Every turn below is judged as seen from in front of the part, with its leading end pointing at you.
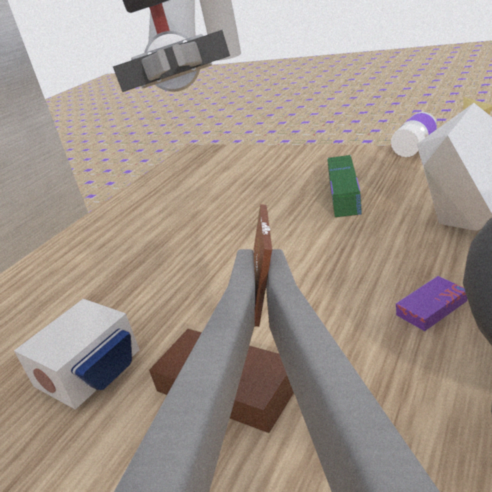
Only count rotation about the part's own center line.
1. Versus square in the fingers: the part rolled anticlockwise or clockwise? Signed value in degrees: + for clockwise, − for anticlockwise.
-7
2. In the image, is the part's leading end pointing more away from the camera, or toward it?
away
